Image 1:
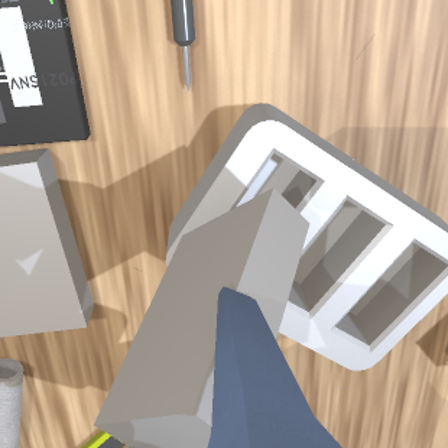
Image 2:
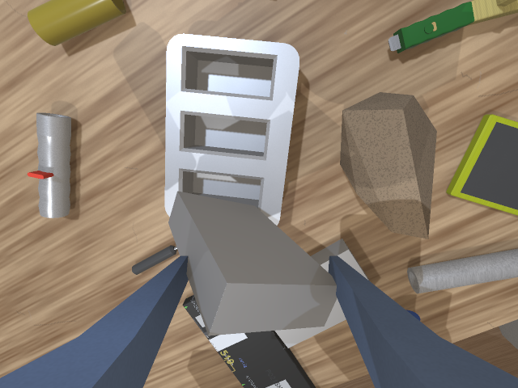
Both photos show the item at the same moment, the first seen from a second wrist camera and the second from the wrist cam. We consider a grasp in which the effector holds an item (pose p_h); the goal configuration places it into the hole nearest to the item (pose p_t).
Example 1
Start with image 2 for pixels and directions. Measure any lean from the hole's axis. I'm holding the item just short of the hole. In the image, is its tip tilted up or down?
Up
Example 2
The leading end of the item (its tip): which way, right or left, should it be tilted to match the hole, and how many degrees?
Right, 28.7°
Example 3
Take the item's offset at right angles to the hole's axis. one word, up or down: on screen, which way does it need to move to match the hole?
up
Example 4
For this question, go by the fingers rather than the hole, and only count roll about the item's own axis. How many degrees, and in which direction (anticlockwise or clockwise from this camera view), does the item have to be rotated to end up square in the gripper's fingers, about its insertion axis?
21.3°, anticlockwise
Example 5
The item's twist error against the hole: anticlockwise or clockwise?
The twist error is clockwise.
